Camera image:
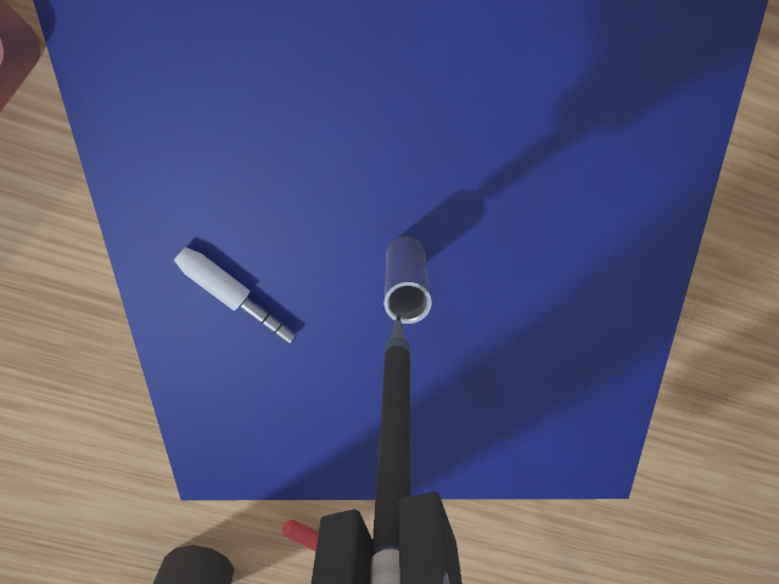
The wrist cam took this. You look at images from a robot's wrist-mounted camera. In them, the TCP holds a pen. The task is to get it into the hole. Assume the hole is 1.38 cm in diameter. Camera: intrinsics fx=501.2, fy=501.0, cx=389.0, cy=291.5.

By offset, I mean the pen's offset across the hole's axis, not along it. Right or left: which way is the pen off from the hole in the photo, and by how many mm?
Left, 3.5 mm
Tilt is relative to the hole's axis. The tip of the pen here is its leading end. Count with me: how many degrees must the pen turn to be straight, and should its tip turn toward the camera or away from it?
3 degrees, away from the camera.
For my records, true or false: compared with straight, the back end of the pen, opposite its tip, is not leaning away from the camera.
False
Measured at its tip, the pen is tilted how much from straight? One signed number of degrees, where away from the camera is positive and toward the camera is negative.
-3°
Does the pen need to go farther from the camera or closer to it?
Closer to the camera, by 1.0 mm.
